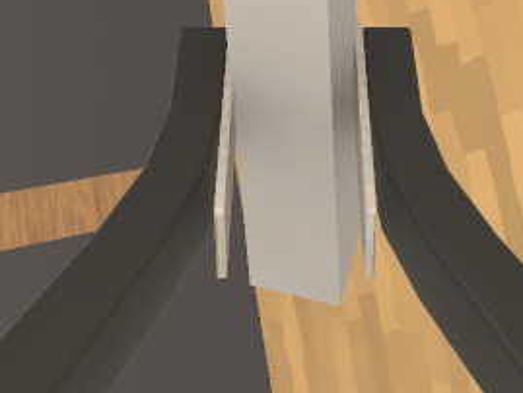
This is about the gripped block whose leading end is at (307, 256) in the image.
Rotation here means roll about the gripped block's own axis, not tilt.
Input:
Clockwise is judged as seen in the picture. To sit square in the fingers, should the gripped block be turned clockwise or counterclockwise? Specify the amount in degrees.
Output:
16° counterclockwise

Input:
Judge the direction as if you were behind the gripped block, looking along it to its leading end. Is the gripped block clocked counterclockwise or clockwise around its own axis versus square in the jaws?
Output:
Clockwise

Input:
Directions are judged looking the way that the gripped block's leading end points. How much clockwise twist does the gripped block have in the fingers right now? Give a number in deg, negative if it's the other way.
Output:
16

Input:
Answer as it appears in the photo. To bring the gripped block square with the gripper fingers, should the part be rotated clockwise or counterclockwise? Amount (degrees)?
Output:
16° counterclockwise
